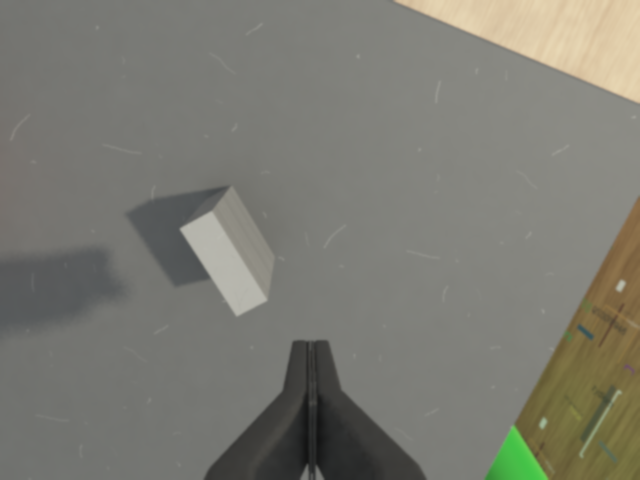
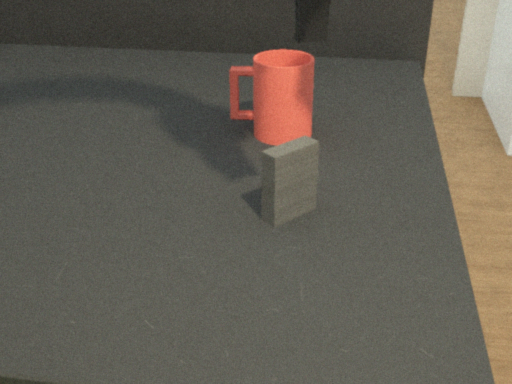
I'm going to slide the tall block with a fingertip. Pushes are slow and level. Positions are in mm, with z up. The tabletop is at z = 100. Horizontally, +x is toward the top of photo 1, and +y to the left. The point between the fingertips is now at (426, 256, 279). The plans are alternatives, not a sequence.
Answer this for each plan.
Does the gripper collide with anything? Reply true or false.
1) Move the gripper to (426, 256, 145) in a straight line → false
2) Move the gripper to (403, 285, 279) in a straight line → false
